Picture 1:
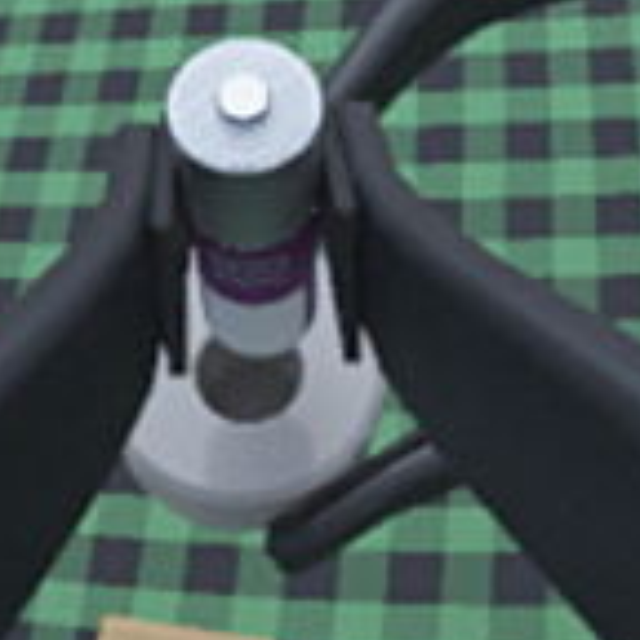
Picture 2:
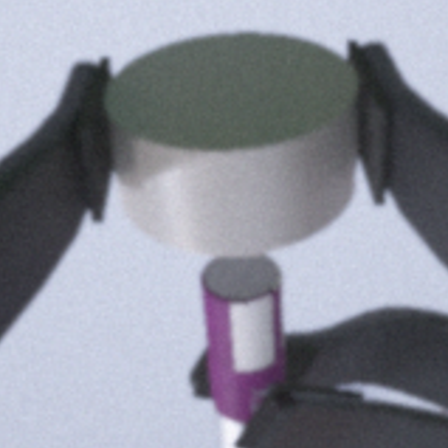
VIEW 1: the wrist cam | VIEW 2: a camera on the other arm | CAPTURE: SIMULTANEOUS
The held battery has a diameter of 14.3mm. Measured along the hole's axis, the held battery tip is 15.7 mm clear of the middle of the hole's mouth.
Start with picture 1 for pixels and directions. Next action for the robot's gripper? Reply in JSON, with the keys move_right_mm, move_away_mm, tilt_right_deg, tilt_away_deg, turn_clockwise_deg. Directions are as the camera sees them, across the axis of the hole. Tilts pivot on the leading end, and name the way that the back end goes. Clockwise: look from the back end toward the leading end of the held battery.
{"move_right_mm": -2.4, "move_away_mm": -3.6, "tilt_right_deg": 0, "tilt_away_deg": 0, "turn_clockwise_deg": 0}
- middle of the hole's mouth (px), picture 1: [248, 372]
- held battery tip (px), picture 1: [260, 303]
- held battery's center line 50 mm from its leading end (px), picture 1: [244, 102]
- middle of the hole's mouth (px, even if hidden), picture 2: [247, 186]
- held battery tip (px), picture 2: [241, 273]
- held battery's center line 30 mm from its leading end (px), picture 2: [248, 387]
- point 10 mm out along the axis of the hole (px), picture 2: [250, 233]
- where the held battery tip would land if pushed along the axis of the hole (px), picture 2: [236, 201]
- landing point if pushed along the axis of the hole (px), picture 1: [263, 345]
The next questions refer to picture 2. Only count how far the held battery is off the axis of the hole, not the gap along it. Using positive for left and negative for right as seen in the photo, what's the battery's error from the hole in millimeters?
+2 mm
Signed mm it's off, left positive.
2 mm
